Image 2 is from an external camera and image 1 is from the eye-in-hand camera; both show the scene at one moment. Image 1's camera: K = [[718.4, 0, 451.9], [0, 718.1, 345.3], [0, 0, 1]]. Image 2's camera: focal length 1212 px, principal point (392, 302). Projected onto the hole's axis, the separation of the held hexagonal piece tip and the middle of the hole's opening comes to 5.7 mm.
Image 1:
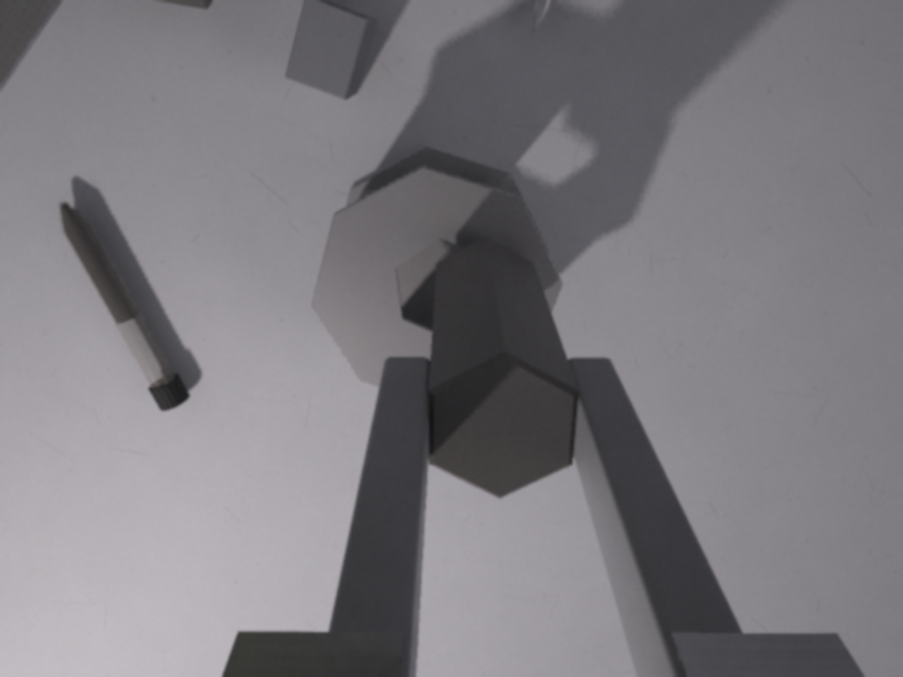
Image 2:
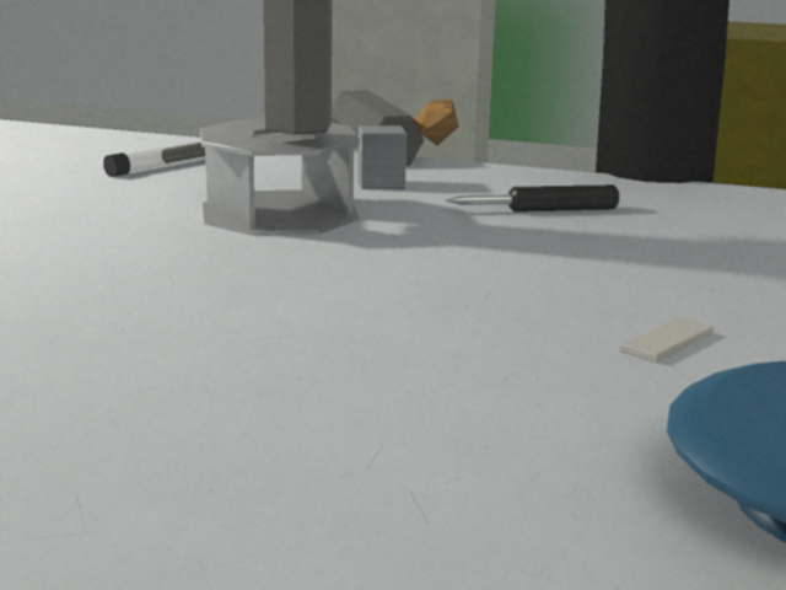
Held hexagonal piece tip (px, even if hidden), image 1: (484, 288)
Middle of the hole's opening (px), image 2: (284, 134)
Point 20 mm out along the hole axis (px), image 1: (444, 310)
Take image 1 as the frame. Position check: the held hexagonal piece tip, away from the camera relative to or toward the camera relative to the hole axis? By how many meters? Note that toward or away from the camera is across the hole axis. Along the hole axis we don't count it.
Toward, 0.0020 m
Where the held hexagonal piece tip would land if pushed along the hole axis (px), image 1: (484, 282)
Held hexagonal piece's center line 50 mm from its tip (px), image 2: (298, 29)
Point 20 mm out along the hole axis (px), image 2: (283, 96)
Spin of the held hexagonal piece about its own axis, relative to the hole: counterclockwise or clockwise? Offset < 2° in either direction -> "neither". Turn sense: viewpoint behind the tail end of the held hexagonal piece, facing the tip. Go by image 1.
Clockwise
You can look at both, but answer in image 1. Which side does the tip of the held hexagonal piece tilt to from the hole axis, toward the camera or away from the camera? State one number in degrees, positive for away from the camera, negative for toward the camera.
0
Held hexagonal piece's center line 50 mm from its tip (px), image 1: (492, 347)
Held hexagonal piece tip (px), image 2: (298, 128)
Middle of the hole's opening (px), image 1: (445, 290)
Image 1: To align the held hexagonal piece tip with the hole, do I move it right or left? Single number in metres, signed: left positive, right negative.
0.0134
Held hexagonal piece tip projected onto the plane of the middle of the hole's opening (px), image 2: (298, 139)
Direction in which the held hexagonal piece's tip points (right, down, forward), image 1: [0.00, -0.40, 0.92]
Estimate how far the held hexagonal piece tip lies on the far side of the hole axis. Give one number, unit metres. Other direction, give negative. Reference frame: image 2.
-0.0112
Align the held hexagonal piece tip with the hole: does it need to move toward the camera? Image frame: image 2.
No
